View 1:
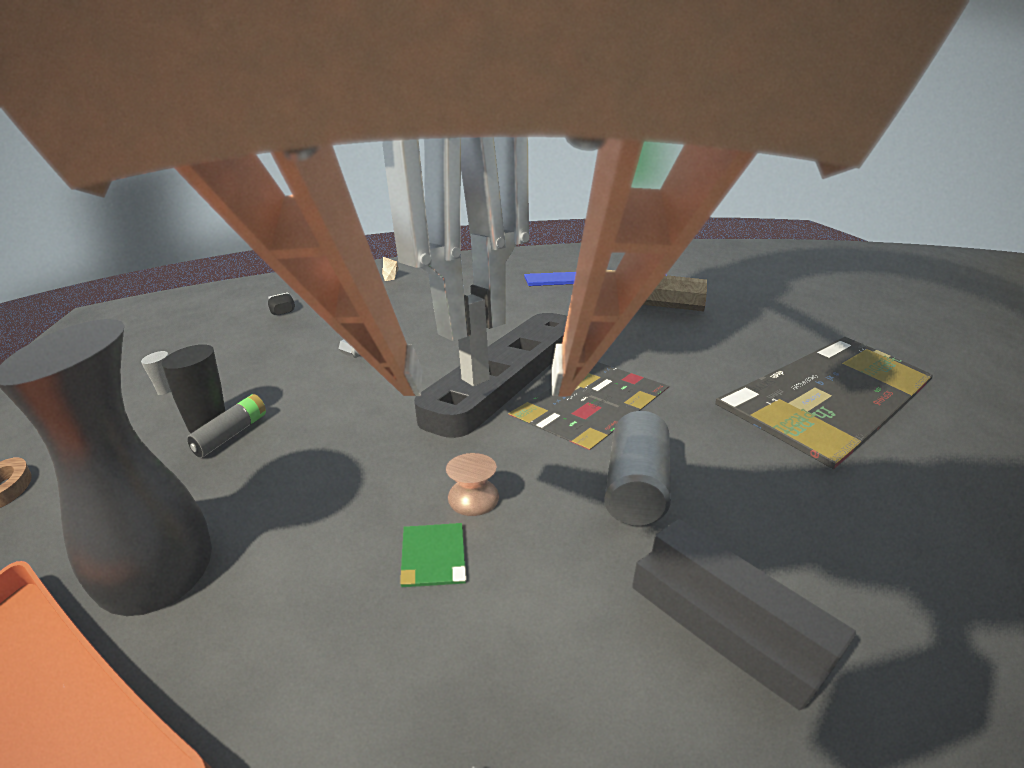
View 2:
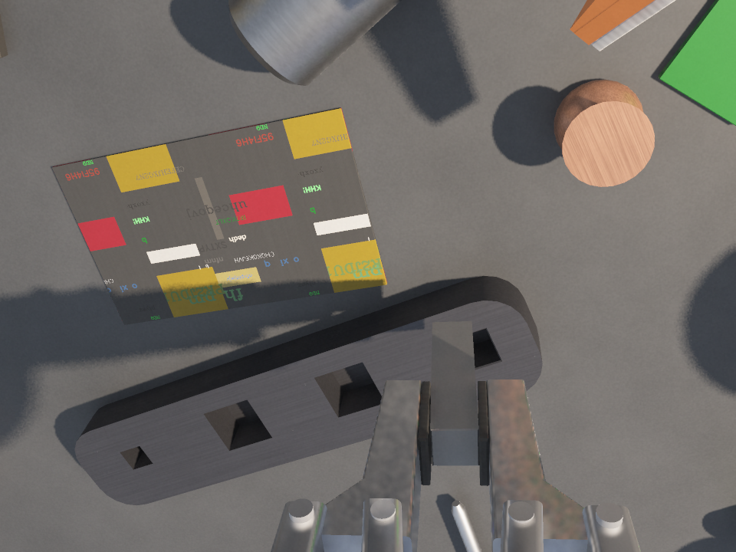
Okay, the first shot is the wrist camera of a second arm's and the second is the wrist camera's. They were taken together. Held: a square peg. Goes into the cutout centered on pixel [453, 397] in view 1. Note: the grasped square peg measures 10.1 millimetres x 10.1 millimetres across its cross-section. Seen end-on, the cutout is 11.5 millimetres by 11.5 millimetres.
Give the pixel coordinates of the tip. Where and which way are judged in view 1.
[475, 379]
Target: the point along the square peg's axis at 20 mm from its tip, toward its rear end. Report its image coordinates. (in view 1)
[472, 343]
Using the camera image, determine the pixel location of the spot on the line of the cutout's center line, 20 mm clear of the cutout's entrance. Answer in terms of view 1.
[450, 363]
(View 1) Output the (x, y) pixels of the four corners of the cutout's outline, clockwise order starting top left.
[437, 399], [450, 390], [468, 395], [455, 404]
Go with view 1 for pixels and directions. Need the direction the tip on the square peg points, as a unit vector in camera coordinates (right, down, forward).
[0.04, 0.87, 0.49]
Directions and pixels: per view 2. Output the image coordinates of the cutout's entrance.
[474, 351]
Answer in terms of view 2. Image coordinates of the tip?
[452, 337]
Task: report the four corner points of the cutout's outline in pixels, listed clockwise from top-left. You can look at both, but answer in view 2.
[447, 341], [485, 329], [500, 360], [462, 372]
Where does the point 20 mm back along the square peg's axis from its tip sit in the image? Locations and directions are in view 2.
[453, 383]
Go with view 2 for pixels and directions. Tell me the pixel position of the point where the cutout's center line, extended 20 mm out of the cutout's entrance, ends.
[474, 395]
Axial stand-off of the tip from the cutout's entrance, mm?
14.1 mm
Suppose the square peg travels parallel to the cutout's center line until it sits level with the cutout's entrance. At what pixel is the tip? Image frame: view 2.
[453, 309]
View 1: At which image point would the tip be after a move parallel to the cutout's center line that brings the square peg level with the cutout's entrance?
[477, 404]
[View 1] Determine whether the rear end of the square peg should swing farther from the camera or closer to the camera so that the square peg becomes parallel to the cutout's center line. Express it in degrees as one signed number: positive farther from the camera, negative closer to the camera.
1.8
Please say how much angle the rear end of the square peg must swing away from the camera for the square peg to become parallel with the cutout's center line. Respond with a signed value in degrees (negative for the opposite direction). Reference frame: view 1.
1.8
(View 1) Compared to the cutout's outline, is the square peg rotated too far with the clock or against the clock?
with
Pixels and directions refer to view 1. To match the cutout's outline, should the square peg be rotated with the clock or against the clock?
against
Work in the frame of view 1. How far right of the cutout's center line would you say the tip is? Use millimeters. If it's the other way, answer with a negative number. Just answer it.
12.2
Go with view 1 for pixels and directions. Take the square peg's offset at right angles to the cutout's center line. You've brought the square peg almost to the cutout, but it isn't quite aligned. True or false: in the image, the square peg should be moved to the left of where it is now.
True
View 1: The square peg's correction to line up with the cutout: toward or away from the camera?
Away
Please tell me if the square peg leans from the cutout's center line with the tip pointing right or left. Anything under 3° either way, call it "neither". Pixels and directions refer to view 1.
neither
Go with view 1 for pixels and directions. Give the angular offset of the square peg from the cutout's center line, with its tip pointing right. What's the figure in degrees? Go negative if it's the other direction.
1.1
